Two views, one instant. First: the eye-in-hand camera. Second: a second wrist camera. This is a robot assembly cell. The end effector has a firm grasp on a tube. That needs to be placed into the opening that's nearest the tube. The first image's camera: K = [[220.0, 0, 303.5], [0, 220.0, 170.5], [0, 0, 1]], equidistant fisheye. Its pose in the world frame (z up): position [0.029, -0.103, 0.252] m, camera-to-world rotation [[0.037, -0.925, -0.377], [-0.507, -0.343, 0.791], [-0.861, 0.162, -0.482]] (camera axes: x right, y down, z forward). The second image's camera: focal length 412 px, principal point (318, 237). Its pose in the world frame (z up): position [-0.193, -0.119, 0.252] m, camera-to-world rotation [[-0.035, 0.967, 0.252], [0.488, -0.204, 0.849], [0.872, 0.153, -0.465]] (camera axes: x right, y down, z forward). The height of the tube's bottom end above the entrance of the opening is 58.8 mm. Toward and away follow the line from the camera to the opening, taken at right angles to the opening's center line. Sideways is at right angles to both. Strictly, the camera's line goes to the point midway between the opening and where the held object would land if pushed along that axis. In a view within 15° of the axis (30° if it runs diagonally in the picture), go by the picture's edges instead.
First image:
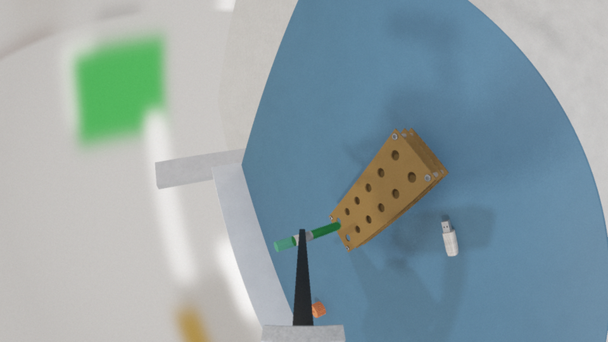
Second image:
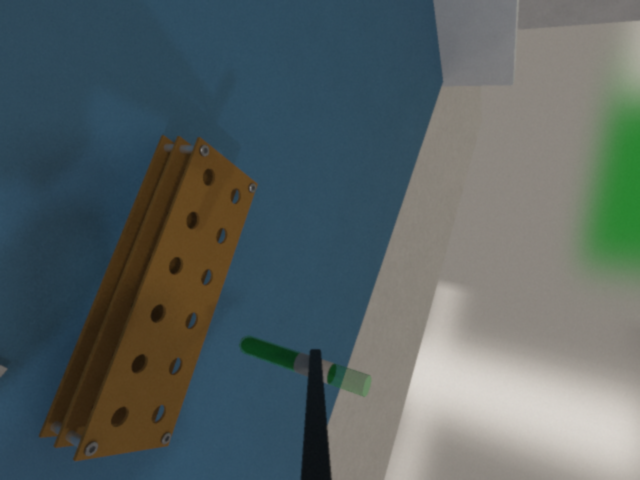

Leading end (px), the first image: (340, 224)
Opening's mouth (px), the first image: (381, 207)
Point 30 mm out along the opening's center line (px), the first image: (361, 215)
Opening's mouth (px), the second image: (158, 313)
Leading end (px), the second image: (241, 342)
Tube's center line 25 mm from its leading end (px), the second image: (284, 357)
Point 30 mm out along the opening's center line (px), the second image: (198, 327)
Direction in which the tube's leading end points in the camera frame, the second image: [-0.87, -0.15, 0.46]
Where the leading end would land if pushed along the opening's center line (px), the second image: (157, 313)
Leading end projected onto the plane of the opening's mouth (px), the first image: (381, 208)
